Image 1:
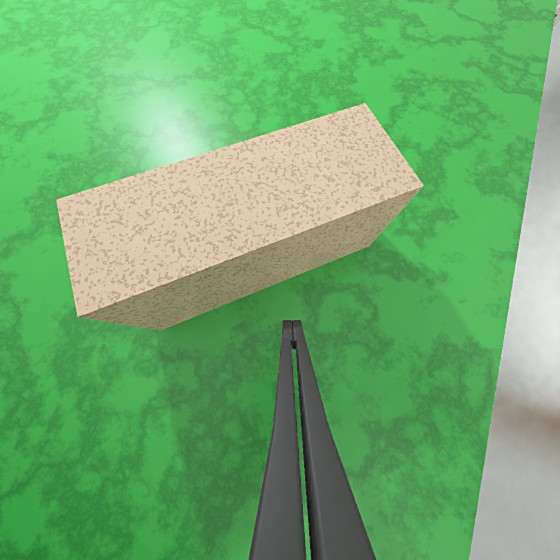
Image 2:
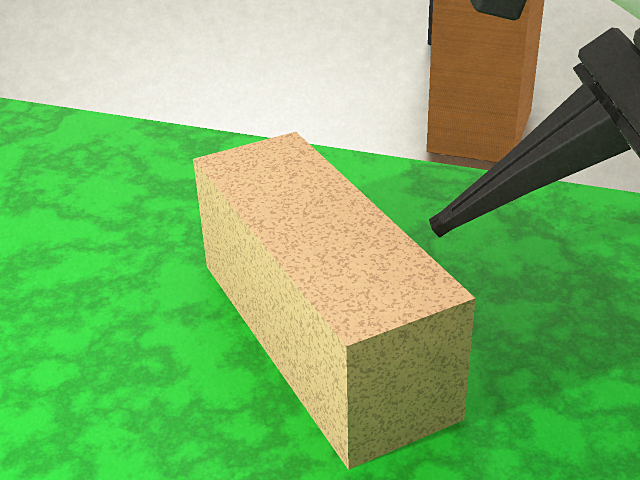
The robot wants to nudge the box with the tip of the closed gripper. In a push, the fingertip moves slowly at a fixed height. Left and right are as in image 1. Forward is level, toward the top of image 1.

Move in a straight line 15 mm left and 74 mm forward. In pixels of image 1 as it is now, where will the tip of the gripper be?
[268, 217]

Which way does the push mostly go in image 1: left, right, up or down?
up

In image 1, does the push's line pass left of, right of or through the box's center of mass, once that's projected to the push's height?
Right of it

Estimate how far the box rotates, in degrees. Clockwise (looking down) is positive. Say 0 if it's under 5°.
-13

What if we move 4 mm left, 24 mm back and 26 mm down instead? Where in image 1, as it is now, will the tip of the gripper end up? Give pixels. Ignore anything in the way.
[283, 362]

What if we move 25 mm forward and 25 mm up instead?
[294, 273]

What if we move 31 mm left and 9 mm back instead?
[239, 338]

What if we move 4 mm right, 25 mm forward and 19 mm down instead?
[294, 292]
